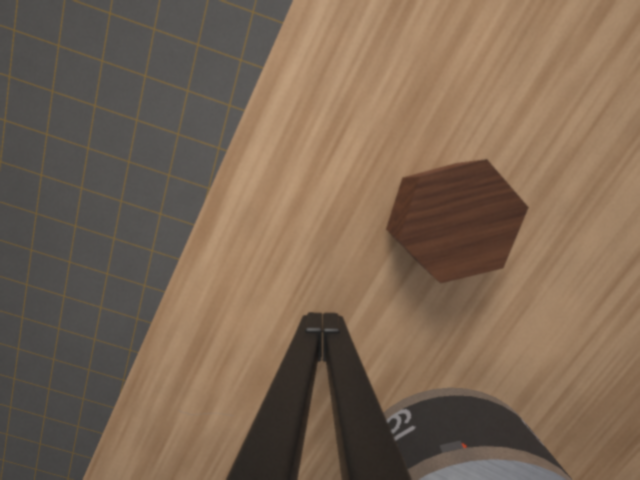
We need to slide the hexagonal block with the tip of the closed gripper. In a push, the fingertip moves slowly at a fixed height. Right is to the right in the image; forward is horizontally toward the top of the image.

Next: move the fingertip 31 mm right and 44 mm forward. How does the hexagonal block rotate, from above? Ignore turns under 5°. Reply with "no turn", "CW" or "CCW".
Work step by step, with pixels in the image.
The push goes from (322, 327) to (403, 222).
In the image, it goes mostly up.
The center of mass is at (449, 219). Projected to the push's height, it's at (443, 217).
The push's line passes left of the center of mass.
Pushing up, left of the center of mass, turns it clockwise.
Answer: CW
